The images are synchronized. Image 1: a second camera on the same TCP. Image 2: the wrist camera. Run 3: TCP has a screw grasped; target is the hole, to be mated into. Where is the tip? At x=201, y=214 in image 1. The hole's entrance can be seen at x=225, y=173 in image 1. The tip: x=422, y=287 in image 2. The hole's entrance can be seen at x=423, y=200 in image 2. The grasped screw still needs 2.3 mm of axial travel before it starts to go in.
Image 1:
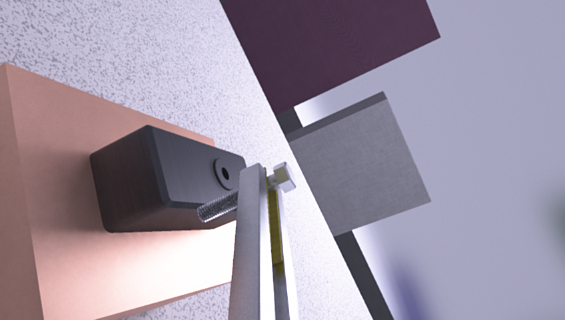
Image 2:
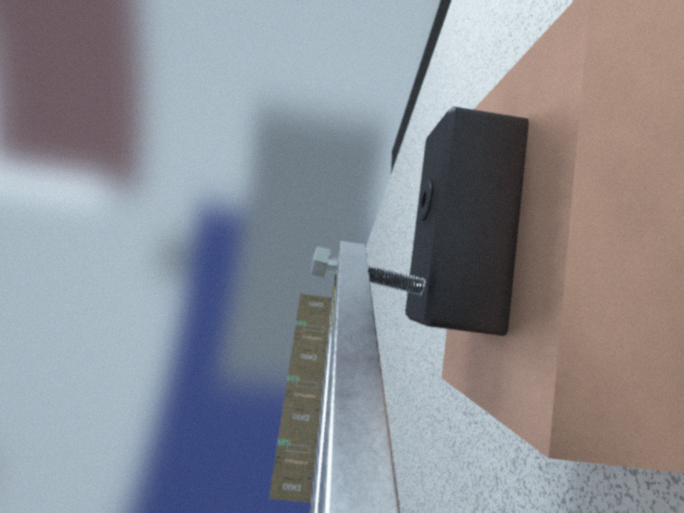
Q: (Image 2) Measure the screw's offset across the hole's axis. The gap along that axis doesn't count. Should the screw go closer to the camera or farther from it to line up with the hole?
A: Farther
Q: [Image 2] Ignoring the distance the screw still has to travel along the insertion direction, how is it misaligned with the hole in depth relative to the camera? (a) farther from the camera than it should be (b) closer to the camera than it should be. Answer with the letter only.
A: b
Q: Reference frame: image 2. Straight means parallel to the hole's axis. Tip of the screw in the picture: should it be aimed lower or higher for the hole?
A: higher
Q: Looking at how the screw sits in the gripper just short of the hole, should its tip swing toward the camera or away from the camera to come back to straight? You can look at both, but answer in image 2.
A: Its tip should swing 3.8° away from the camera.
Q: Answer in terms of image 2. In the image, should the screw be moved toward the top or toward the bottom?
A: Top
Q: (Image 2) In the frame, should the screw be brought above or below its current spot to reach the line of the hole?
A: Above
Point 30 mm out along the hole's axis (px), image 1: x=282, y=148
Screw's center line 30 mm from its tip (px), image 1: x=273, y=182
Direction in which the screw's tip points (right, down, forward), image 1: [-0.90, 0.41, 0.17]
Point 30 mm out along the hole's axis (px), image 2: x=347, y=188
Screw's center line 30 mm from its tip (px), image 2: x=334, y=265
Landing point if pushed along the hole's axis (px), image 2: x=429, y=287
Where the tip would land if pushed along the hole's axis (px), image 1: x=195, y=217
